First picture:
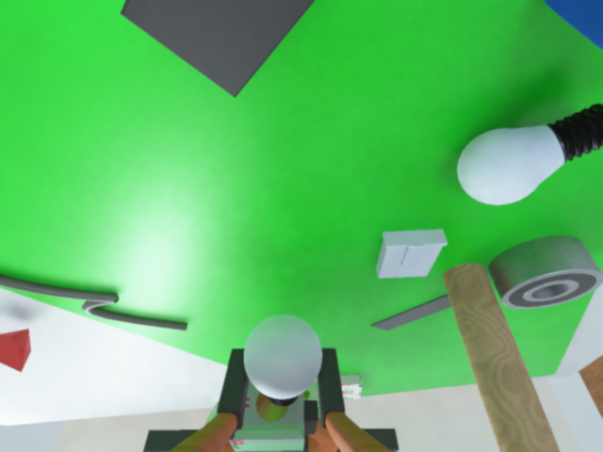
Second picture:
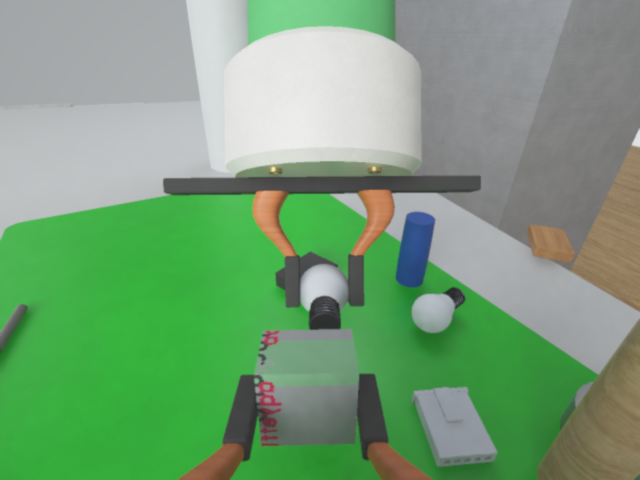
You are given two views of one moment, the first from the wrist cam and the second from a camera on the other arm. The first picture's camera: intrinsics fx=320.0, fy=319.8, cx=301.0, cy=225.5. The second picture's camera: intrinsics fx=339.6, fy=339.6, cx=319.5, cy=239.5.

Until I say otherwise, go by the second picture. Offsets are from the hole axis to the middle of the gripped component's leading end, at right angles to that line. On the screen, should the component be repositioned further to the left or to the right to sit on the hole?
It should be repositioned further to the left.

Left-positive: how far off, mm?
-4.3 mm

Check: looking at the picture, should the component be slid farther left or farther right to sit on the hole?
Farther left
